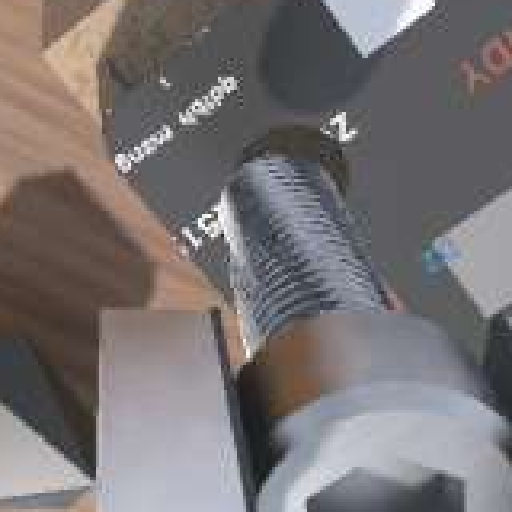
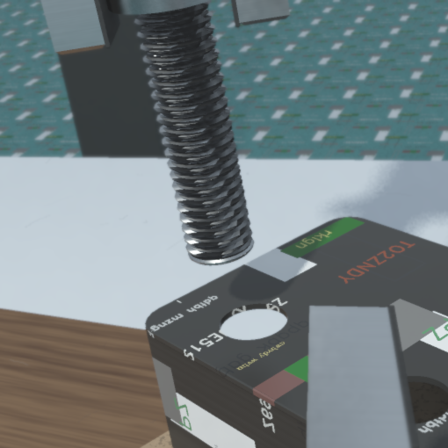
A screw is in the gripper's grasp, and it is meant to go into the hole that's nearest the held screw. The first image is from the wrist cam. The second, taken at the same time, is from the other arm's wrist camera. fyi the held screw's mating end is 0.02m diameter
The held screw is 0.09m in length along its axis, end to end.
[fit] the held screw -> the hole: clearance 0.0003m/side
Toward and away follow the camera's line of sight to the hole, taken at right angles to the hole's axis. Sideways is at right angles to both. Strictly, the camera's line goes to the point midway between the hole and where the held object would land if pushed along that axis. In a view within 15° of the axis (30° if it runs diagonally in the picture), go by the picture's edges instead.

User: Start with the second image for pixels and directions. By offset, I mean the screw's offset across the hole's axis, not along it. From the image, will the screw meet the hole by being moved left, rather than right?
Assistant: No
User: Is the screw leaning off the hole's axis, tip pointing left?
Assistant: no
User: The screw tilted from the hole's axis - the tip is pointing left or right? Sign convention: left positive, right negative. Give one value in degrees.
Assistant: -2
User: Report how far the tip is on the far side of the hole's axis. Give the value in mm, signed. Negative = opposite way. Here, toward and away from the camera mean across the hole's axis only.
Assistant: 3.7
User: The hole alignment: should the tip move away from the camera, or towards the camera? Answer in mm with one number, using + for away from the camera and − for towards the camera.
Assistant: -3.7
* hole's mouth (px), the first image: (290, 180)
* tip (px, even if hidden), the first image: (277, 208)
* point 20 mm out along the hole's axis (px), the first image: (310, 220)
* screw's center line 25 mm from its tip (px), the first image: (298, 270)
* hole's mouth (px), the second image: (253, 321)
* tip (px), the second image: (221, 250)
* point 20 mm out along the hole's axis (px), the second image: (244, 262)
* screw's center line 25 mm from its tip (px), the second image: (204, 169)
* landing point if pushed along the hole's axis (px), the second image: (232, 318)
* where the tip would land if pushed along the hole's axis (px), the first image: (257, 162)
